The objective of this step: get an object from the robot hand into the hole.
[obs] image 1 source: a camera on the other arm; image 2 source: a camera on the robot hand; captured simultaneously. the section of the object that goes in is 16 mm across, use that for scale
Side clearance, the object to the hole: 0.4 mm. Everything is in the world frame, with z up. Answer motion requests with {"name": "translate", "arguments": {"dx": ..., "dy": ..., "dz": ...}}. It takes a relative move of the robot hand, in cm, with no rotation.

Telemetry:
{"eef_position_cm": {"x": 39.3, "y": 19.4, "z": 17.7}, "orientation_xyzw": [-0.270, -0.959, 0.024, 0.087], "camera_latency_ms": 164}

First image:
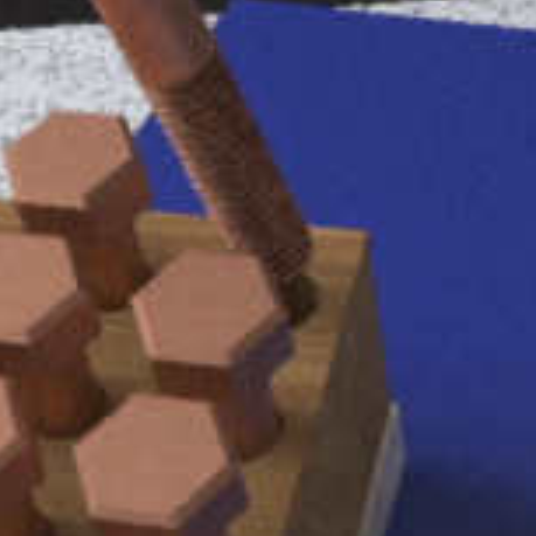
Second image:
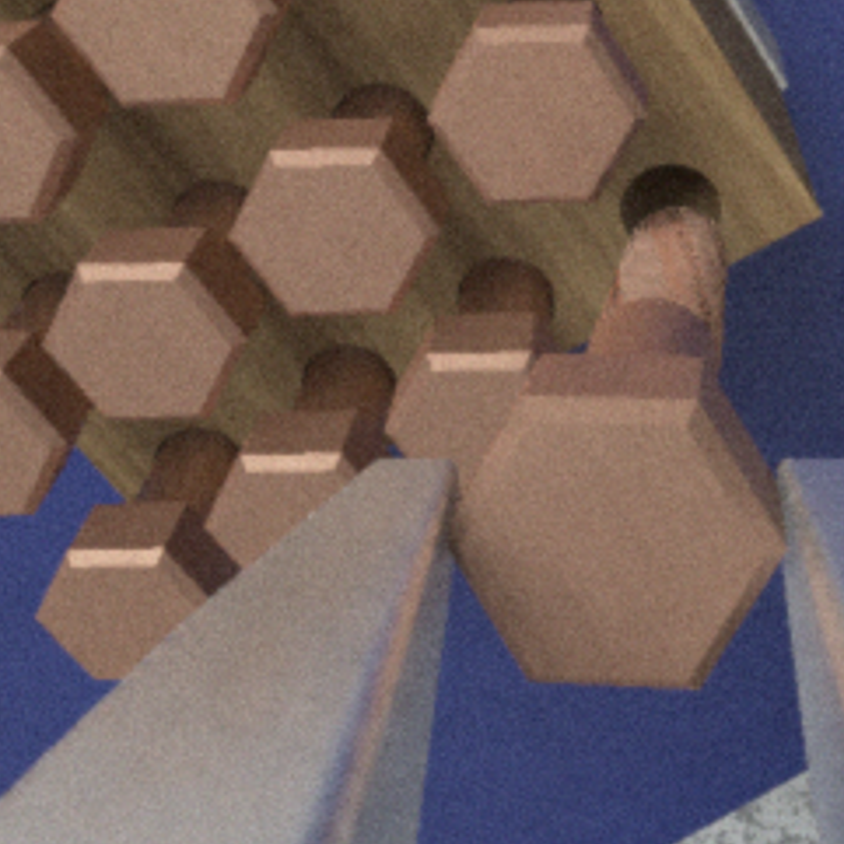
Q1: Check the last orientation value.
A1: [-0.270, -0.959, 0.024, 0.087]
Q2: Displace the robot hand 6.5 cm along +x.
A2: {"name": "translate", "arguments": {"dx": 6.5, "dy": 0.0, "dz": 0.0}}
